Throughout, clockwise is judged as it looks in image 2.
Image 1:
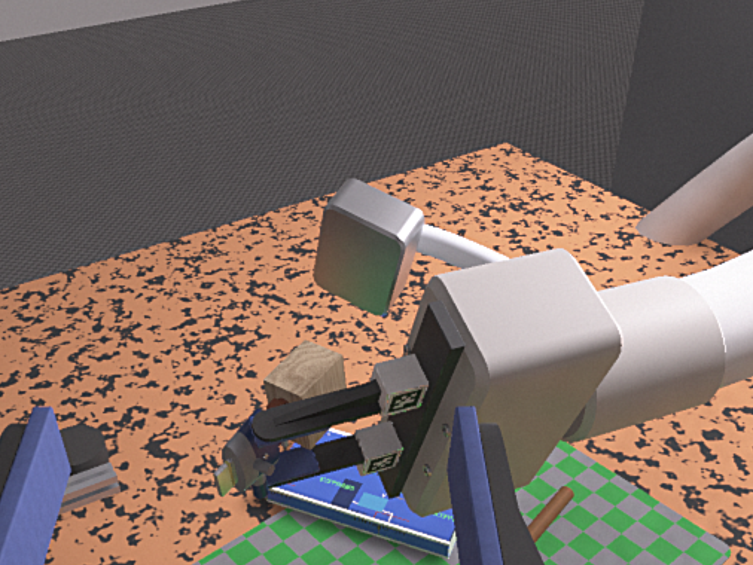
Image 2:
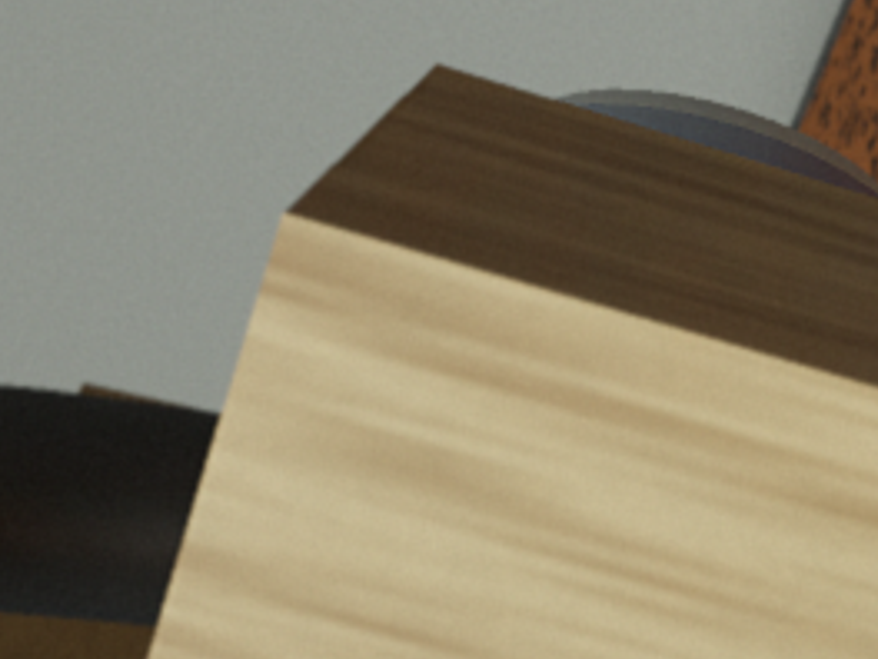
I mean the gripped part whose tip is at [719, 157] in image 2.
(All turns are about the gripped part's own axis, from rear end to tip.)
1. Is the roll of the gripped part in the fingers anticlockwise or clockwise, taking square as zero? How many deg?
18° clockwise
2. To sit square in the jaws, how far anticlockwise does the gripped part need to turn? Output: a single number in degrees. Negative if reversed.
18
